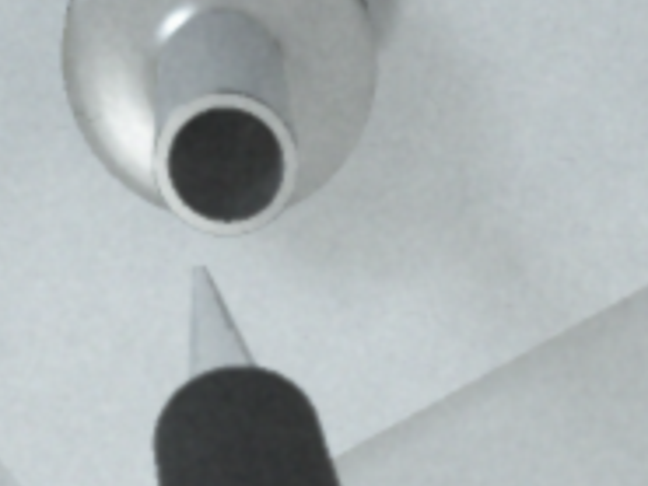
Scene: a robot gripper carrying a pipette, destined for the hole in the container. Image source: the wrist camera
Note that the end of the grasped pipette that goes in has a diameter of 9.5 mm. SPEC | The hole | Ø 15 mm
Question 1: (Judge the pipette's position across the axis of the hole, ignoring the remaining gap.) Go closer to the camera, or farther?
Closer.
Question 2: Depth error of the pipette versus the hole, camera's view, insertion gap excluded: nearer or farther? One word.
farther
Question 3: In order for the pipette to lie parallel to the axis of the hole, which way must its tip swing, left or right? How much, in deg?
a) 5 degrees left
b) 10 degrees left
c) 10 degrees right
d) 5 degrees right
d
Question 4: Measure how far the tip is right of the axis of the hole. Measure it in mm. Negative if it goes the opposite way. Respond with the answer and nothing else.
-3.5
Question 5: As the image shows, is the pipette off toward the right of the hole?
No
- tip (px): (200, 273)
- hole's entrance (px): (226, 166)
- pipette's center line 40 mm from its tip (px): (237, 440)
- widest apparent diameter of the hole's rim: 119 px
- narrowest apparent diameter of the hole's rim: 115 px
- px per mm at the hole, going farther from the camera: 7.8
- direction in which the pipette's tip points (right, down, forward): [-0.18, -0.58, 0.80]
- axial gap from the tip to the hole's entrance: 29.9 mm
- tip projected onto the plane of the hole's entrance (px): (199, 184)
